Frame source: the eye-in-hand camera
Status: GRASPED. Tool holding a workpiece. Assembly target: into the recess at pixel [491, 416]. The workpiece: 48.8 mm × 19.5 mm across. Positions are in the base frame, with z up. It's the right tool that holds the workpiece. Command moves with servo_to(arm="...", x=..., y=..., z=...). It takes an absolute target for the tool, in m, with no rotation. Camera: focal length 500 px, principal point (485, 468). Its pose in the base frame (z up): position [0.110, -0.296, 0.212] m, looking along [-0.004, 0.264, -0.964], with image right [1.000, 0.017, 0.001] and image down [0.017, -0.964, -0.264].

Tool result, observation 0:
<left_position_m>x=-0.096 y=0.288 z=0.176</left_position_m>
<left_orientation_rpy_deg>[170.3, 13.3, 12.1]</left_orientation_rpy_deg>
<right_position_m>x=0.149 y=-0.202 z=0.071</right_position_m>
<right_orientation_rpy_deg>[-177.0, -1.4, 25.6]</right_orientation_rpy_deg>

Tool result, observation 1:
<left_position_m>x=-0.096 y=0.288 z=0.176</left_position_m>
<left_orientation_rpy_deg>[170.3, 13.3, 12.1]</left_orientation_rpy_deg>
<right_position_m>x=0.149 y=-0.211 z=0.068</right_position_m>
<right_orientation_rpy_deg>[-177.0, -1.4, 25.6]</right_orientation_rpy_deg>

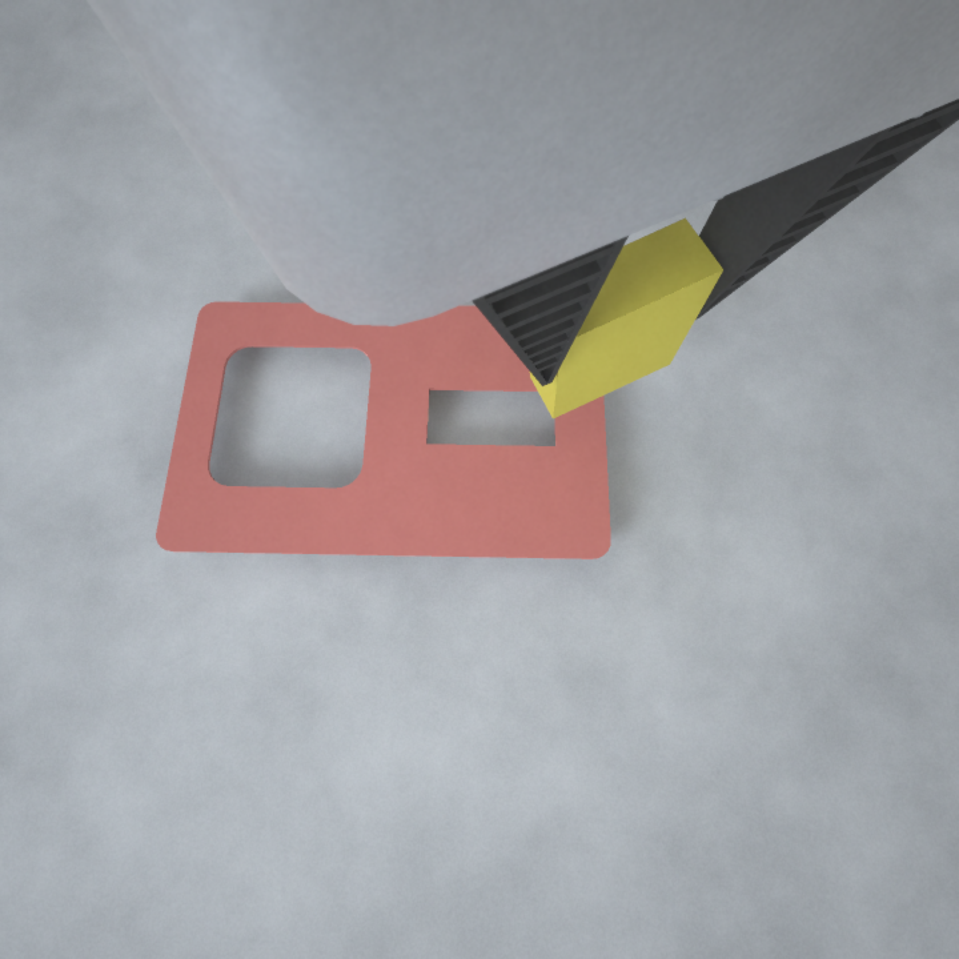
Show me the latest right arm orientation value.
[-177.0, -1.4, 25.6]
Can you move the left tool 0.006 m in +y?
servo_to(arm="left", x=-0.096, y=0.294, z=0.176)
